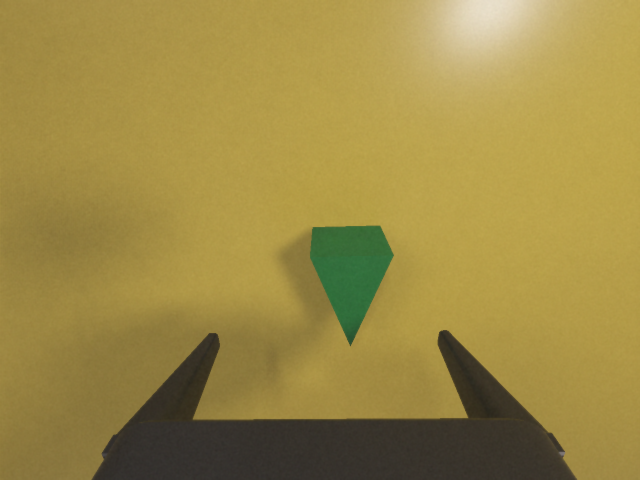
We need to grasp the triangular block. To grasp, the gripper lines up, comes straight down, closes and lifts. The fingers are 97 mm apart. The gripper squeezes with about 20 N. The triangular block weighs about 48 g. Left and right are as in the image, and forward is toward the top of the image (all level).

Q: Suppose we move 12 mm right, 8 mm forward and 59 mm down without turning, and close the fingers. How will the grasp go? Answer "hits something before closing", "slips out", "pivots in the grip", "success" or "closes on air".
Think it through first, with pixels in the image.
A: Open fingertips: (267, 261) and (427, 258)
Their height above the table: 16 mm
Way in: clear.
The fingers overlap it by 25 mm from their tips.
Width at the pads: 35 mm
Once gripped, the pads press on it about 20° from head-on.
Weight: about 48 g
Center of mass: (348, 270), 4 mm horizontally from the middle of where it's gripped
The pads can hold that.
Answer: success

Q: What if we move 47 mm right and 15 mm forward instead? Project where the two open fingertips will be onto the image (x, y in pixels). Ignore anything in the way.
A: (323, 313) and (556, 310)

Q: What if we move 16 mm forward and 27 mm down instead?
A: (231, 277) and (424, 274)
